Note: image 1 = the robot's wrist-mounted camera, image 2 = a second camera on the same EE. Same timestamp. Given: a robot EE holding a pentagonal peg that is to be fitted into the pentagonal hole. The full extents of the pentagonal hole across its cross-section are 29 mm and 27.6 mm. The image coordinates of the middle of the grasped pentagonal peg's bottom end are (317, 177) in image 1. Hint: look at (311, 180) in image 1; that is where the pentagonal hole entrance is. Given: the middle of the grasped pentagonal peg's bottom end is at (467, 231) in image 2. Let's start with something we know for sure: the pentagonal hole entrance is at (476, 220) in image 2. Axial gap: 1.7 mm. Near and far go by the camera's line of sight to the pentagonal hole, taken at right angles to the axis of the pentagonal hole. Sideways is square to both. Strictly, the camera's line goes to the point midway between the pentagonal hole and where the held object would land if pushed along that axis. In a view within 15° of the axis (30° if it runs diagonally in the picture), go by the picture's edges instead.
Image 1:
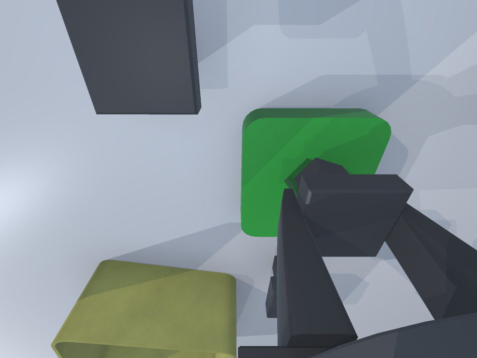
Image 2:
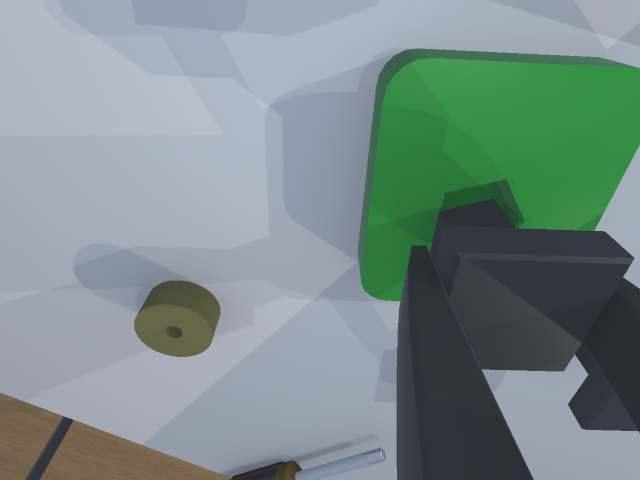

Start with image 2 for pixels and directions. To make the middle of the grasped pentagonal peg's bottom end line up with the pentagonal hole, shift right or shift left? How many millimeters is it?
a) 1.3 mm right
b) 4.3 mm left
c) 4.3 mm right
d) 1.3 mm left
c
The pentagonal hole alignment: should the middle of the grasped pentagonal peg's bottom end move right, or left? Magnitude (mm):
4.3 mm right
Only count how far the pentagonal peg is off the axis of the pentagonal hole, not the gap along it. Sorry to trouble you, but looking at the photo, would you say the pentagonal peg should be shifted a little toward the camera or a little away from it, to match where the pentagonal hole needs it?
toward
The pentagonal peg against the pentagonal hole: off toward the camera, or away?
away
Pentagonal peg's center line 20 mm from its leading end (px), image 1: (330, 199)
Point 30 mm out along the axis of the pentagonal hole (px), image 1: (329, 215)
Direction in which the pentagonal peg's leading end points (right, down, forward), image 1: [0.00, -0.56, 0.83]
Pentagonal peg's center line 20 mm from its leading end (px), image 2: (489, 270)
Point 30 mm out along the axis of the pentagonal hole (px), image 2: (514, 279)
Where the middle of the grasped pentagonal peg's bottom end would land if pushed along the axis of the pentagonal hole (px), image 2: (466, 229)
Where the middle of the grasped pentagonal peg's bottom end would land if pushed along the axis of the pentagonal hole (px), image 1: (316, 175)
